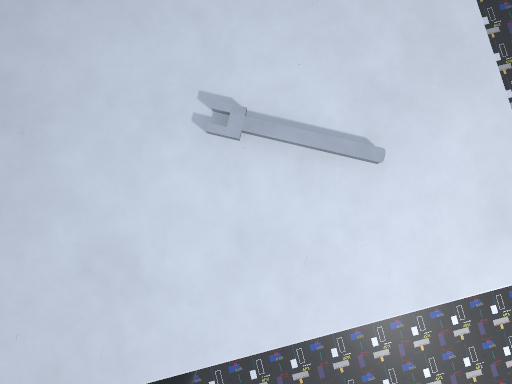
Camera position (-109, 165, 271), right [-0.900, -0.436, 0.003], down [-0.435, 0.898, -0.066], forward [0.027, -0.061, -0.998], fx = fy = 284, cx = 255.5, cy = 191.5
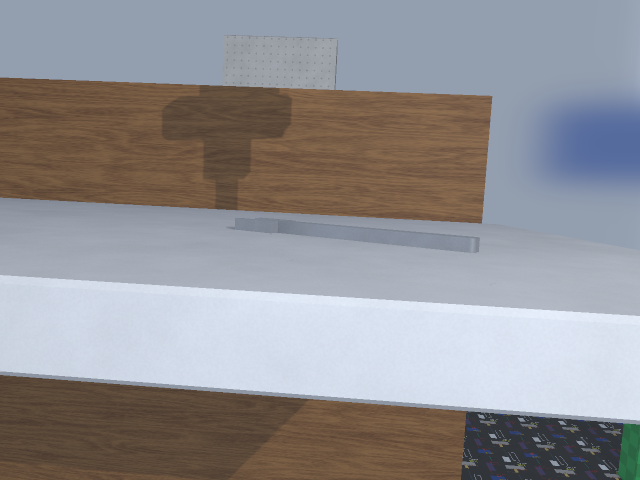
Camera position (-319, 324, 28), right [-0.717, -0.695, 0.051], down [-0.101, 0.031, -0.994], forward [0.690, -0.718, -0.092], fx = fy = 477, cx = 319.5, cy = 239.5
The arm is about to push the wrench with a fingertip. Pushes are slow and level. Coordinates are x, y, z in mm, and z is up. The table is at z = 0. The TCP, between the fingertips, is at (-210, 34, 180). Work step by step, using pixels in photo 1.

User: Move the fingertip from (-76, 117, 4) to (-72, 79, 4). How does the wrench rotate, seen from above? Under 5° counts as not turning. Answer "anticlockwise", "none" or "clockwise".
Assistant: Center of mass: (288, 134)
Path: (246, 150) to (260, 113)
Looking along the push, its line passes 32 mm left of the center of mass.
Pushing on the left turns it clockwise.
Answer: clockwise
